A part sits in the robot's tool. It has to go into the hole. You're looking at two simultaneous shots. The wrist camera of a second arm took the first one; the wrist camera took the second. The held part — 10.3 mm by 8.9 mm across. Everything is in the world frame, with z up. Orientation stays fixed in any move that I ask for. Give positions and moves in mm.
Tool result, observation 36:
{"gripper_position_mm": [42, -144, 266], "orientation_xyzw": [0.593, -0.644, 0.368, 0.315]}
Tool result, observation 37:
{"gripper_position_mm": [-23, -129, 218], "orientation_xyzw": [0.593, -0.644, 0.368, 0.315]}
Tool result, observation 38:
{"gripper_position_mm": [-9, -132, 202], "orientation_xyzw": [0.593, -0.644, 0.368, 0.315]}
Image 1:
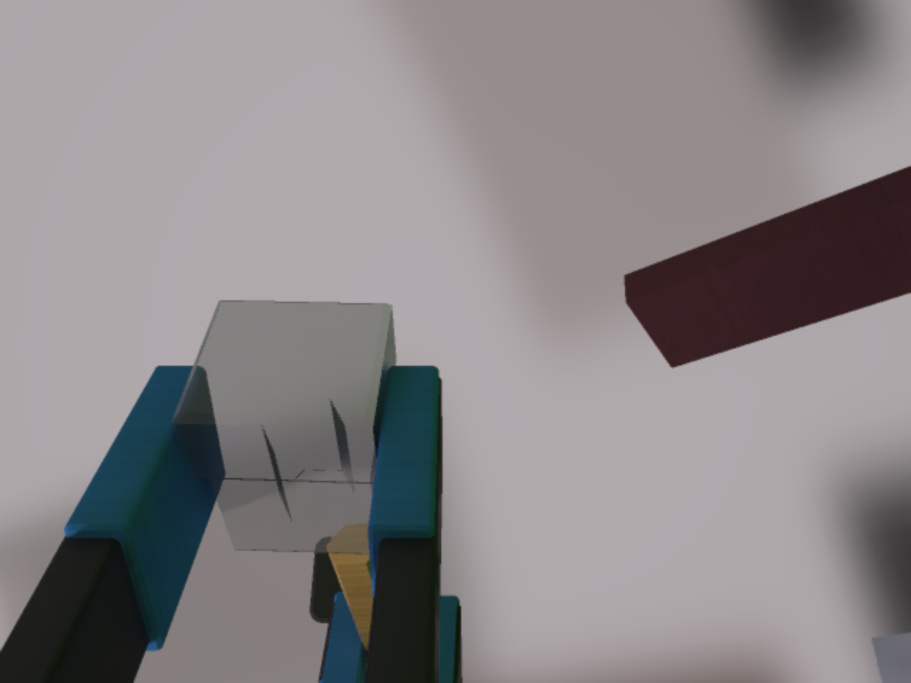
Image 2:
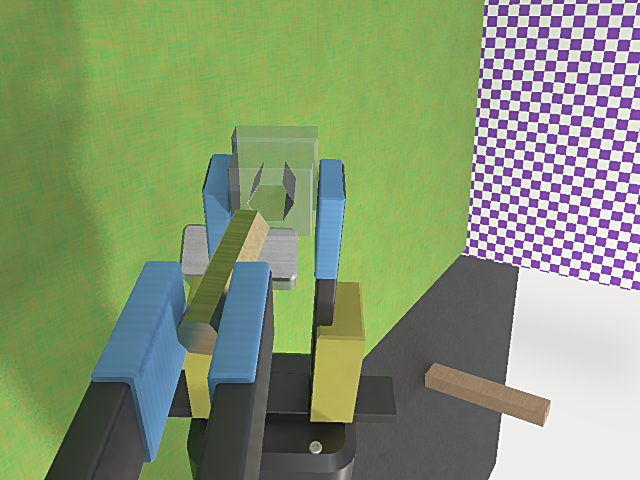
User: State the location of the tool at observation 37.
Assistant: [-23, -129, 218]

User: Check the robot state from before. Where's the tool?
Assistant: [-9, -132, 202]
